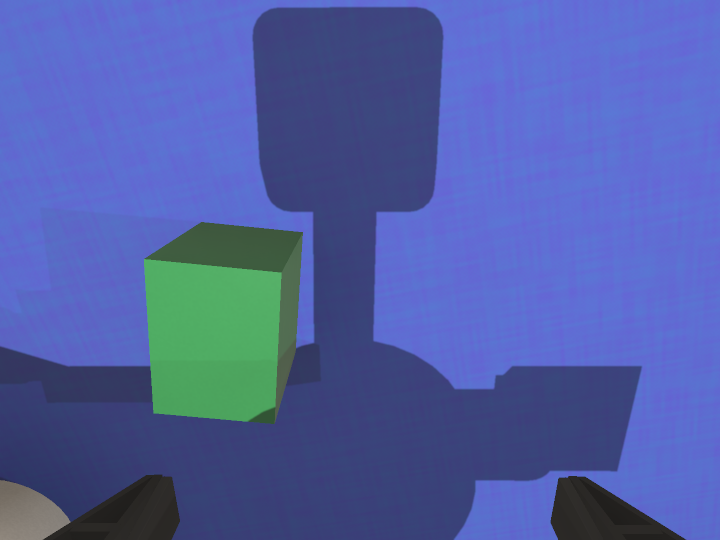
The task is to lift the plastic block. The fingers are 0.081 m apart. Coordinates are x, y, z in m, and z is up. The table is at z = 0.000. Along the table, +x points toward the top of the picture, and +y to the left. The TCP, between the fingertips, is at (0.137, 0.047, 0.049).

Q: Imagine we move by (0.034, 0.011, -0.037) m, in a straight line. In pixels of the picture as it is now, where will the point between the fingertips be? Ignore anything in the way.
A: (324, 286)

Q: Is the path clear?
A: No

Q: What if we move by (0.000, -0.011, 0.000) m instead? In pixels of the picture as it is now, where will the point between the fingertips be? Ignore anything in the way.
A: (416, 498)

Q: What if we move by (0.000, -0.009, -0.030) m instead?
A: (396, 409)
